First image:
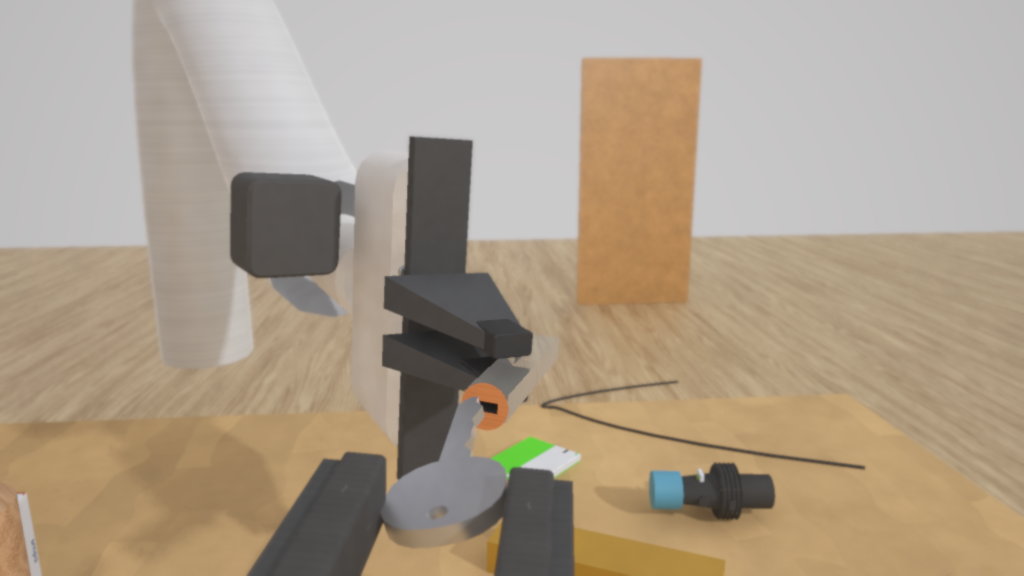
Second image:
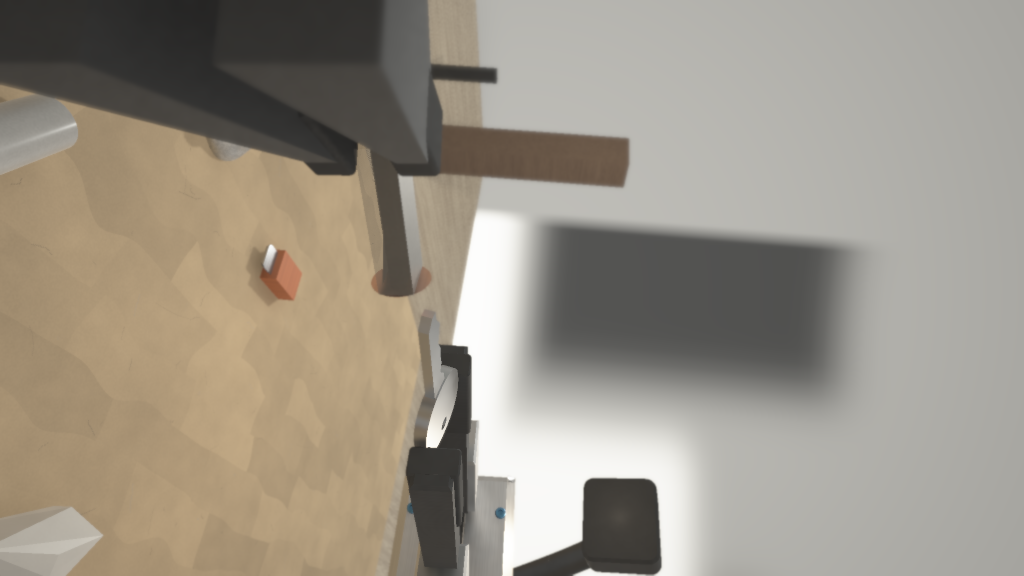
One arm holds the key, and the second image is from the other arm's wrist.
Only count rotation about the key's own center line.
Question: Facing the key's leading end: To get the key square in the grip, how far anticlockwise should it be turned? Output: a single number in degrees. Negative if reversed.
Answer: 15
